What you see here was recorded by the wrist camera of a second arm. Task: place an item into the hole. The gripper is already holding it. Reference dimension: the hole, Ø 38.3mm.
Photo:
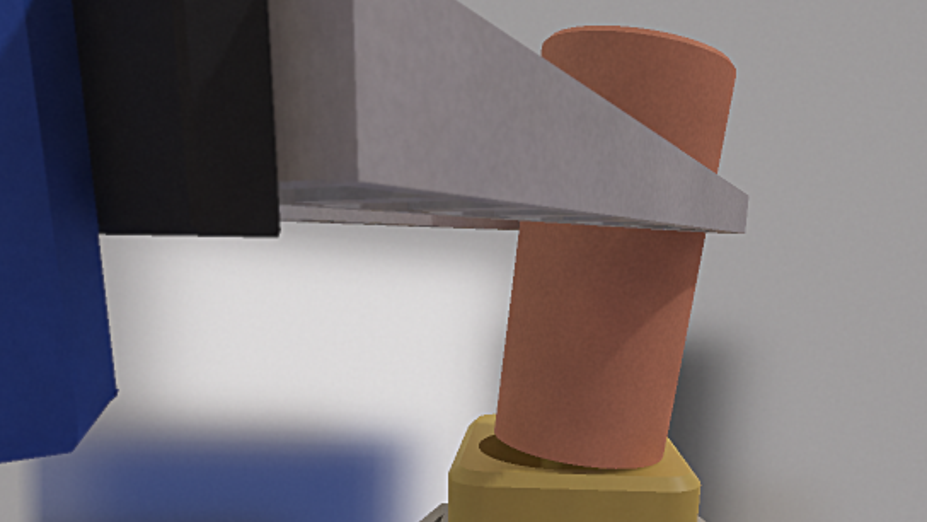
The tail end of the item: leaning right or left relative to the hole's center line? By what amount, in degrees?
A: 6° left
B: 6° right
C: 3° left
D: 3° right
B
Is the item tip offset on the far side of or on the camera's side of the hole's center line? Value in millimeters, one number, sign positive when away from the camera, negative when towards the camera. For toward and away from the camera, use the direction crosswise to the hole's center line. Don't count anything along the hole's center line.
-2.7
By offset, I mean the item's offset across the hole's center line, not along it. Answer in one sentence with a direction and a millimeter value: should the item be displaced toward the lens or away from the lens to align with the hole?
It should be displaced 2.7 mm away from the lens.
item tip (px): [578, 441]
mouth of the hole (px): [562, 446]
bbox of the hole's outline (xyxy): [478, 428, 646, 470]
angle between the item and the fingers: 93°
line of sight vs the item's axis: 75°
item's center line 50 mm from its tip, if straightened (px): [589, 205]
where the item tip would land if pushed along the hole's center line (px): [578, 450]
